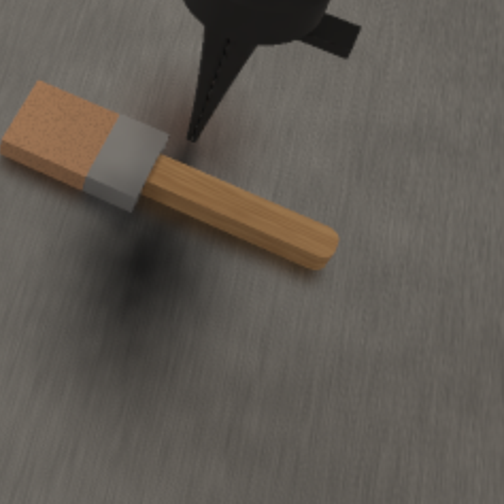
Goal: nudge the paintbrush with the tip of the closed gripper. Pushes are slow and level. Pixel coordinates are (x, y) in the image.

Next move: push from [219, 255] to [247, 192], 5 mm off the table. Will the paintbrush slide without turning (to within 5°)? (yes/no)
no
